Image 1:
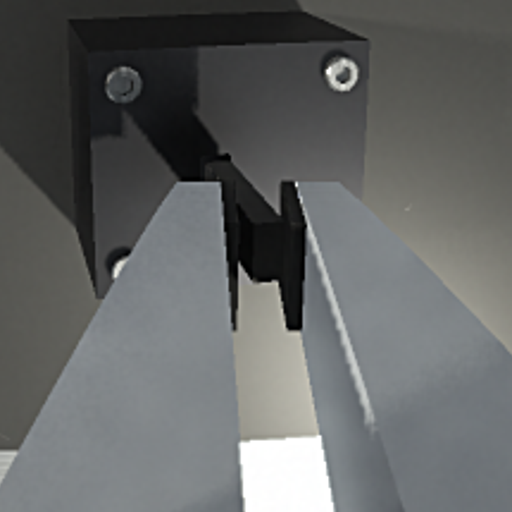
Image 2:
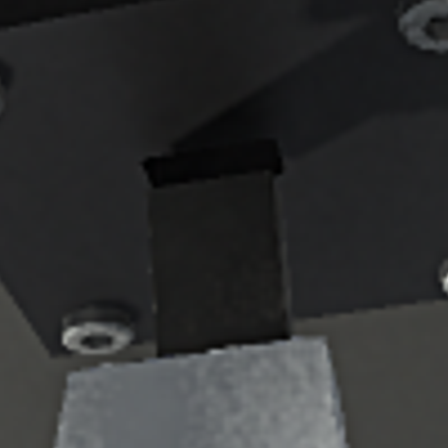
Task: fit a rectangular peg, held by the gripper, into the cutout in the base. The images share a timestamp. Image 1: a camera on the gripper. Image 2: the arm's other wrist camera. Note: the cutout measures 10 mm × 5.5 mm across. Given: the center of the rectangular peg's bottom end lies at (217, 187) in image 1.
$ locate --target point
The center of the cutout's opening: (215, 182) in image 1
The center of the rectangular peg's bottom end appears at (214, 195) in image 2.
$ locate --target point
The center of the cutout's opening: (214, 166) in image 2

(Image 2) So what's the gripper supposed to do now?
It's lined up and straight, so slide it straight in.
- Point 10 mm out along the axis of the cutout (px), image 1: (230, 201)
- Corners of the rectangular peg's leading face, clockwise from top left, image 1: (204, 162), (231, 160), (231, 212), (204, 214)
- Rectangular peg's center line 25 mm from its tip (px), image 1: (262, 243)
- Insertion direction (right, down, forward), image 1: [-0.23, -0.28, 0.93]
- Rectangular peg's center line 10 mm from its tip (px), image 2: (224, 319)
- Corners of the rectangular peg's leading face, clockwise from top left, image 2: (145, 189), (271, 170), (282, 201), (159, 220)
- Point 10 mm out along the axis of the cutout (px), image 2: (224, 287)
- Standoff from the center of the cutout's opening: 2.6 mm
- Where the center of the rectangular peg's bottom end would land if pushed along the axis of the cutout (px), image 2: (211, 165)
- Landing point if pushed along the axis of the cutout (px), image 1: (214, 182)
